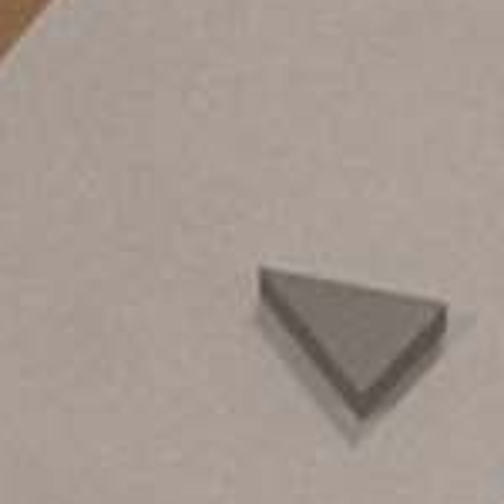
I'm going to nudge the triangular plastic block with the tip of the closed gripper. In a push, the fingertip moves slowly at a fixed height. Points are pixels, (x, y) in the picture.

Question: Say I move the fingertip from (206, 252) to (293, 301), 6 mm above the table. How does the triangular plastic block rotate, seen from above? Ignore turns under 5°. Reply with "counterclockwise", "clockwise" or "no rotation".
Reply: no rotation

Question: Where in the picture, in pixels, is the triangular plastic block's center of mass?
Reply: (355, 334)

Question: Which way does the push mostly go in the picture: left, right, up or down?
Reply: right
